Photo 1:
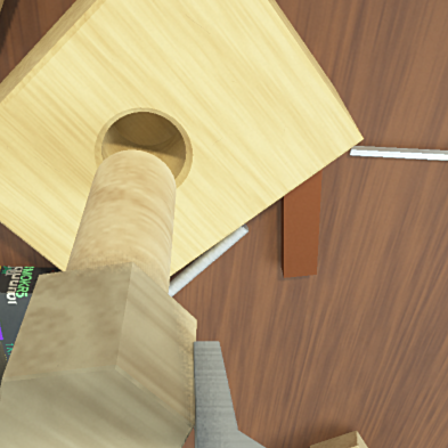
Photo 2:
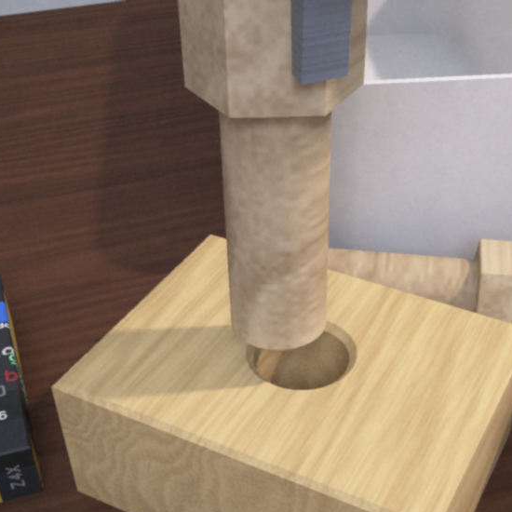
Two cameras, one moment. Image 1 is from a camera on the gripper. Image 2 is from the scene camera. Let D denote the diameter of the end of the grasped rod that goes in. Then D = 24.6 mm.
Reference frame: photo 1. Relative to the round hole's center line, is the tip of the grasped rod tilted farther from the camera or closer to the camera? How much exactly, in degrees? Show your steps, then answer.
Tip at (135, 186)
50 mm back along its center line: (115, 289)
If it were straight, that would be at (126, 292)
The difference has a component of 2.2 px closer to the camera
At about 3.34 px/mm, that's 2.2 / 3.34 = 0.7 mm
Its tail end leans asin(0.7 / 50) = 1° that way, so its tip points farther from the camera
=> 1° farther

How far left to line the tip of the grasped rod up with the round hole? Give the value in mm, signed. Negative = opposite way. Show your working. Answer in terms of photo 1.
Tip at (135, 186), round hole at (143, 156)
Gap along the axis ≈ 8.4 mm
Pushed straight in, it lands at (136, 172)
Its miss has a component of 6.0 px left
Scale that way ≈ 3.3 px/mm
Offset = 6.0 / 3.3 = 1.8 mm
=> -1.8

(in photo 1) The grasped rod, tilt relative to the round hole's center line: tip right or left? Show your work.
Tip at (135, 186)
50 mm back along its center line: (115, 289)
If it were straight, that would be at (126, 292)
The difference has a component of 10.6 px left
At about 4.31 px/mm, that's 10.6 / 4.31 = 2.5 mm
Its tail end leans asin(2.5 / 50) = 3° that way, so its tip points right
=> right

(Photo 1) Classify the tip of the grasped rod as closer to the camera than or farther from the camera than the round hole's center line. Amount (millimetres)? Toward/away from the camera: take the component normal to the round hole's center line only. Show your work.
Photo 1: tip at (135, 186), round hole at (143, 156)
Photo 2: tip at (278, 326), round hole at (301, 351)
Let g be the gap along the axis, d the offset away from photo 1's camera, and s the offset to the right in photo 1
s ≈ -1.8 mm
In photo 1 it looks 8.7 mm out along the axis: 0.44 g + 0.9 d + 0.01 s = 8.7
In photo 2 it looks 6.5 mm out along the axis: 0.75 g - 0.18 d - 0.63 s = 6.5
Solving: g = 8.5 mm, d = 5.5 mm
=> 5.5 mm farther
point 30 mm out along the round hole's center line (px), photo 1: (140, 208)
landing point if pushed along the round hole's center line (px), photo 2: (279, 351)

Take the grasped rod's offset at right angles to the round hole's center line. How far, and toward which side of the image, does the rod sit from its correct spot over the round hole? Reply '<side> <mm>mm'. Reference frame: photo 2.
left 5.9mm

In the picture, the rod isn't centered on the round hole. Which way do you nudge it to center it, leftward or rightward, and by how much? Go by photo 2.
Rightward, 5.9 mm

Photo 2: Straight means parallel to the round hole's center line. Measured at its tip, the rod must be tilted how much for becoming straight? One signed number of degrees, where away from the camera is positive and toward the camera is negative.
+3°

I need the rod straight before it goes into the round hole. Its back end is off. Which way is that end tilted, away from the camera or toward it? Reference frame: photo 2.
Away from the camera.
